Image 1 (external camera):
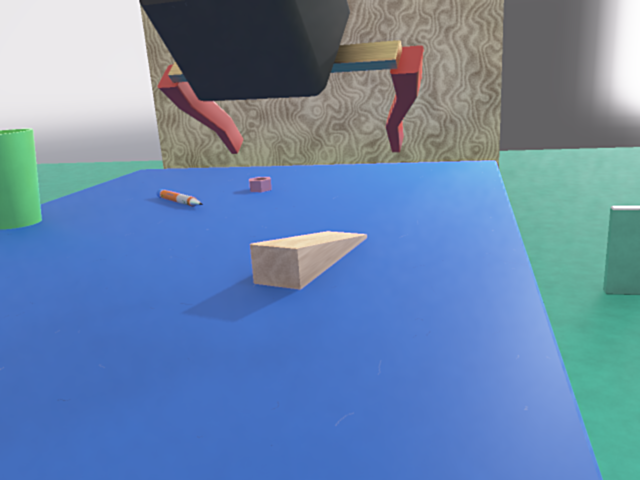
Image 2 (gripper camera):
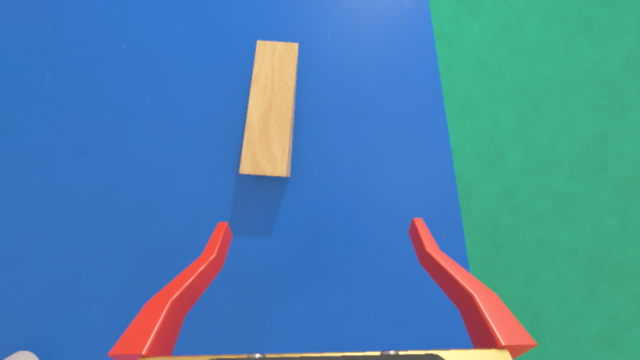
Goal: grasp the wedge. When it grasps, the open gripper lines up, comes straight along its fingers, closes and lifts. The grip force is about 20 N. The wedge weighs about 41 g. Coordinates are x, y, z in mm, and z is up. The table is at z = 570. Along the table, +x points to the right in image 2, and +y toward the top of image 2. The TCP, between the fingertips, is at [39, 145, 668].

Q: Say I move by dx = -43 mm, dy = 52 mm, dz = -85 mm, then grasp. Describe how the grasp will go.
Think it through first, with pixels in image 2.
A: Open fingertips: [216, 146] and [322, 144]
Their height above the table: 13 mm
Way in: clear.
The fingers overlap it by 24 mm from their tips.
Width at the pads: 37 mm
Once gripped, the pads press on it head-on.
Weight: about 41 g
Center of mass: [270, 125]
The pads can hold that.
Answer: It's held firmly, and lifts cleanly.

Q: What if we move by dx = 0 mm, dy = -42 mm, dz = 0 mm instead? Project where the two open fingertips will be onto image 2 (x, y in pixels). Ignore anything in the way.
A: [230, 312] and [410, 308]

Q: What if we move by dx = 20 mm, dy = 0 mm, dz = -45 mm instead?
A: [283, 215] and [414, 212]

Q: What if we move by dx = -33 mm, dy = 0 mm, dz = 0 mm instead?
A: [163, 229] and [343, 225]

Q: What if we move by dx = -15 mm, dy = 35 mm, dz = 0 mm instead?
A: [199, 159] and [379, 155]
